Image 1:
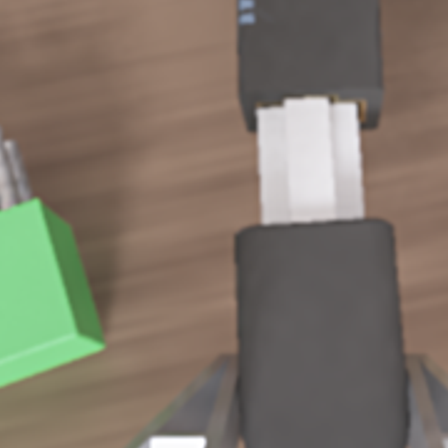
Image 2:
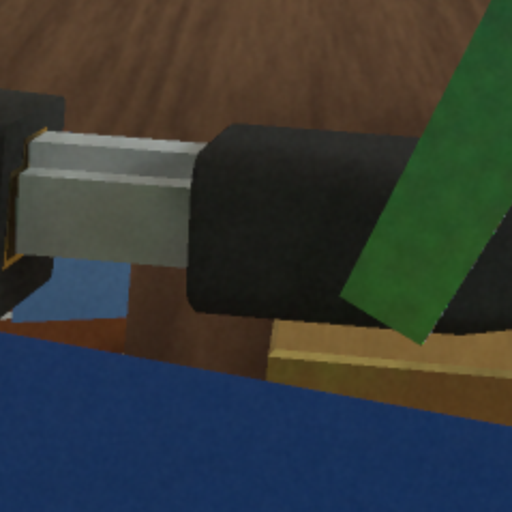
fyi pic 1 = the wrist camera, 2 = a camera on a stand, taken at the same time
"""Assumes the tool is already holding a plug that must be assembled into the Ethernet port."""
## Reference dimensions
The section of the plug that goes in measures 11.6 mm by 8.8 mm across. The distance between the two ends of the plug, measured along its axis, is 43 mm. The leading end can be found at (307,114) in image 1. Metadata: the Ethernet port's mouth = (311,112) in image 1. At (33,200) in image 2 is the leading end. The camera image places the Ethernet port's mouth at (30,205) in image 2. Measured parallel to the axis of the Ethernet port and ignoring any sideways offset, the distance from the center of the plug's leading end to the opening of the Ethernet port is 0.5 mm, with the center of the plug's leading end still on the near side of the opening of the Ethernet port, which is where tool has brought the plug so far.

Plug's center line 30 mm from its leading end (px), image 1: (321,363)
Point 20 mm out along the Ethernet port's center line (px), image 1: (315,274)
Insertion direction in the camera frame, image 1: [-0.03, -0.96, 0.28]
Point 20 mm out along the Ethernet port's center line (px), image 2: (261,234)
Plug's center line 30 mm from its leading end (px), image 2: (386,228)
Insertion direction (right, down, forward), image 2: [-0.98, -0.11, 0.15]
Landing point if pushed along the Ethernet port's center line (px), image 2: (28,199)
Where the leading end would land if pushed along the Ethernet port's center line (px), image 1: (306,110)
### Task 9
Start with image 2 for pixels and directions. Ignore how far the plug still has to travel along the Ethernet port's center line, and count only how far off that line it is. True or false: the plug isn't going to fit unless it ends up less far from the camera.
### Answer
False
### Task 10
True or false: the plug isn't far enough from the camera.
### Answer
True
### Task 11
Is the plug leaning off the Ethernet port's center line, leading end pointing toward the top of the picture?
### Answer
No
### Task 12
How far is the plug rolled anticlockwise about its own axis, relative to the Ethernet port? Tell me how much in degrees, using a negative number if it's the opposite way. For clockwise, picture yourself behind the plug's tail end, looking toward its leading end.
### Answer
0
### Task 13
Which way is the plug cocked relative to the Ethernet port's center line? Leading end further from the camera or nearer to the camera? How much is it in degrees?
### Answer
Nearer, 1°
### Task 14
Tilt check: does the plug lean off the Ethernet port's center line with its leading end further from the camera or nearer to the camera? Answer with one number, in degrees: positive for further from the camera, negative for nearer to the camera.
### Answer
-1
